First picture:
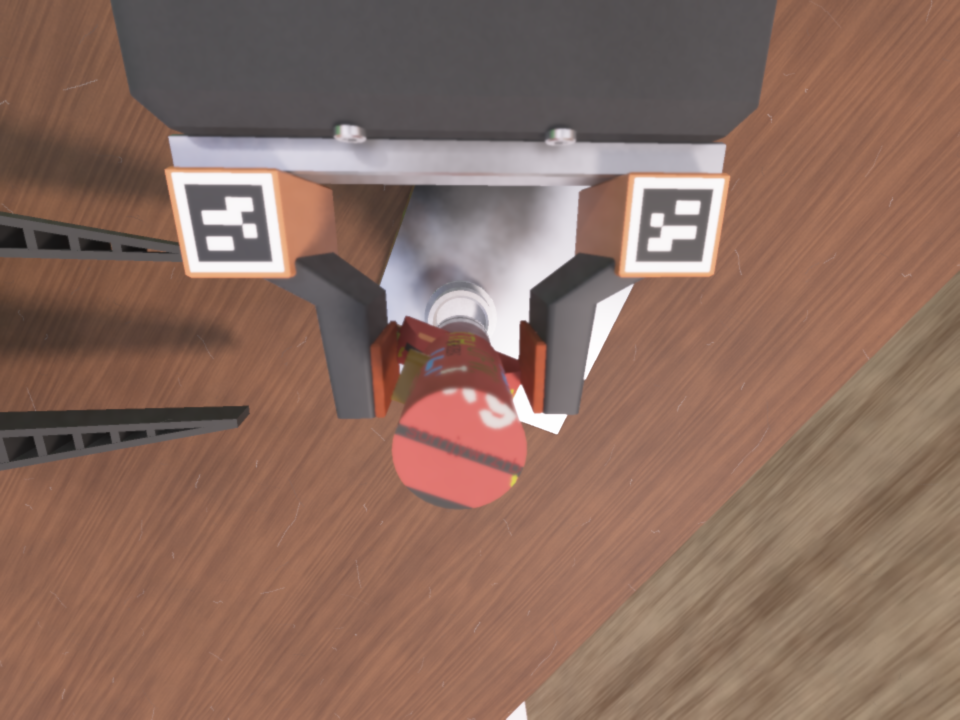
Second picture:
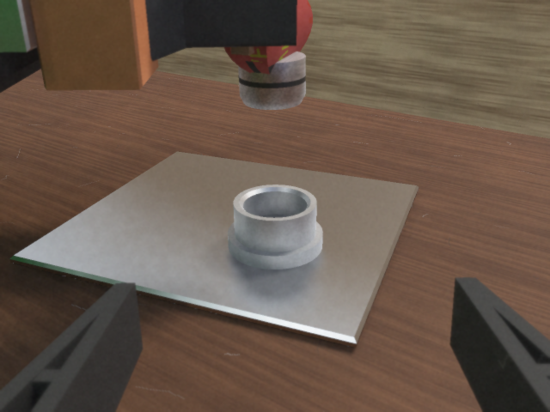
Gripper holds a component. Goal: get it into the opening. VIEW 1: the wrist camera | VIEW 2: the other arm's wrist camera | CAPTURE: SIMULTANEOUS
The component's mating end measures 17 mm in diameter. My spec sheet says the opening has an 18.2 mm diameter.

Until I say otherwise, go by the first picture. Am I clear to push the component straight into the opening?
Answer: Yes. It's lined up and straight, so slide it straight in.
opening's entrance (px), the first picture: (460, 323)
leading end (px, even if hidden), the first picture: (460, 342)
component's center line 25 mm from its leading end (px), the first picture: (460, 368)
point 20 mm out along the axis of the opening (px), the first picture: (461, 336)
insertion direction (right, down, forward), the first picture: [-0.05, -0.29, 0.96]
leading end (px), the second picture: (272, 101)
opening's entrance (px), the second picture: (275, 201)
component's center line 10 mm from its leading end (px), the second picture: (271, 62)
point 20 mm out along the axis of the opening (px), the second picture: (274, 134)
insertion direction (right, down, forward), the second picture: [0.01, 0.90, 0.44]
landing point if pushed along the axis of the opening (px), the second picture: (273, 202)
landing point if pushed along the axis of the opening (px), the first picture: (459, 322)
